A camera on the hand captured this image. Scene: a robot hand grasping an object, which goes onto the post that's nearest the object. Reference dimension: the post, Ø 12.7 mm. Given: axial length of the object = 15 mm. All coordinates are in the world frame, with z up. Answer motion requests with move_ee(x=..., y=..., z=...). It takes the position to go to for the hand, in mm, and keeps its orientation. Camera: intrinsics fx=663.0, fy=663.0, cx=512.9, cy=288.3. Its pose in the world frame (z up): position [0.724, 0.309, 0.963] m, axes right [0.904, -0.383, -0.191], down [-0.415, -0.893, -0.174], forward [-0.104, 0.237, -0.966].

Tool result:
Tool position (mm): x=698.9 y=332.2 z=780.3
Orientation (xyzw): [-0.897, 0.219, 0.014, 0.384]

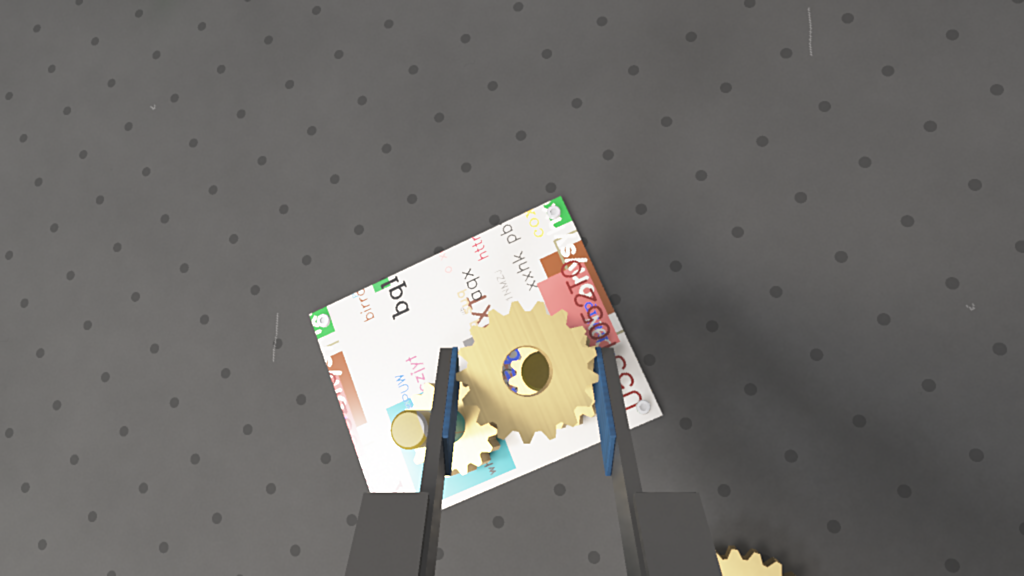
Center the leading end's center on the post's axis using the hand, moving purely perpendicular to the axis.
move_ee(x=700.8, y=332.3, z=780.3)
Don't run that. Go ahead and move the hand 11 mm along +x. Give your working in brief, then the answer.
Now at x=698.9 y=332.2 z=780.3
Move by x=11.0 y=0.0 z=0.0
x: 698.9 + 11.0 = 709.9
y: 332.2 + 0.0 = 332.2
z: 780.3 + 0.0 = 780.3
=> move_ee(x=709.9, y=332.2, z=780.3)
